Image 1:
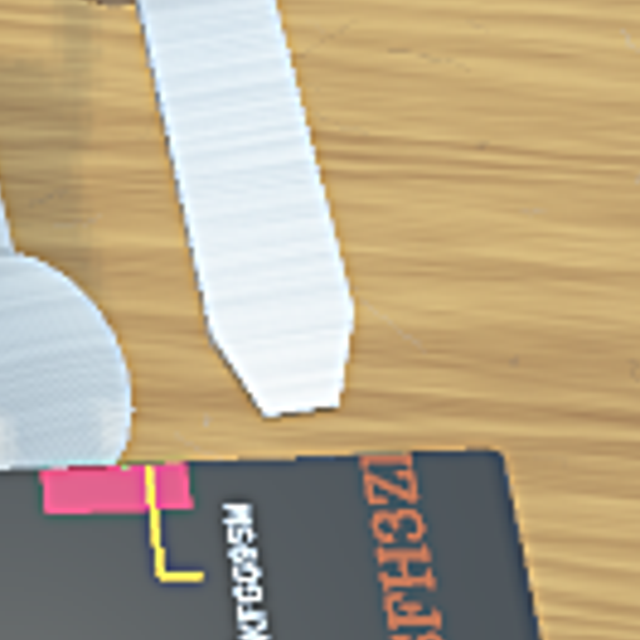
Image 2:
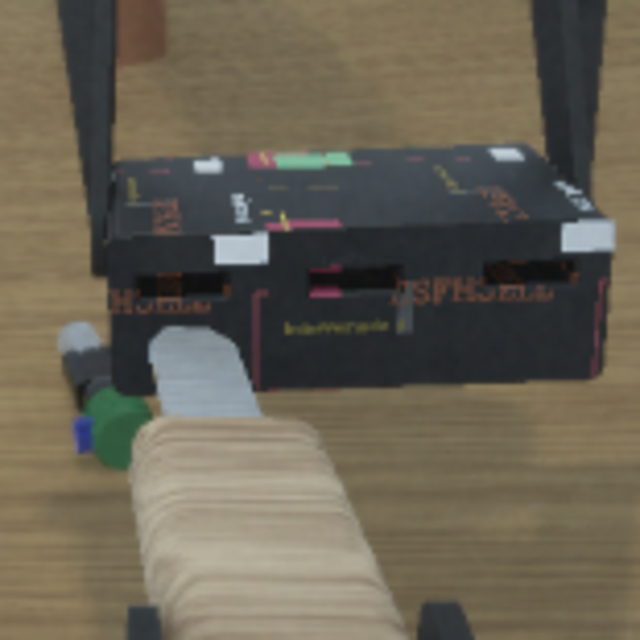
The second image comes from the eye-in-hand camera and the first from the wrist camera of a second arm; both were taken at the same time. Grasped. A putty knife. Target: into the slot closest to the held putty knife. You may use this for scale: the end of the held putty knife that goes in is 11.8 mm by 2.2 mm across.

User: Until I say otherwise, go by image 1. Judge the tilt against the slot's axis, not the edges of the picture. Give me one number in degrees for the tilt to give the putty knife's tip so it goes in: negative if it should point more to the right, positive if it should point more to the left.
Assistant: +4°

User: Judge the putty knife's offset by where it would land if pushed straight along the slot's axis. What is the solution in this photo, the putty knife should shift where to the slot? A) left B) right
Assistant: B

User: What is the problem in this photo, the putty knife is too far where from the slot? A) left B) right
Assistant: A

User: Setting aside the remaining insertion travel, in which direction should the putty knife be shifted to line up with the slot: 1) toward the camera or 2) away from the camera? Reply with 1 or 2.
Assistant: 1
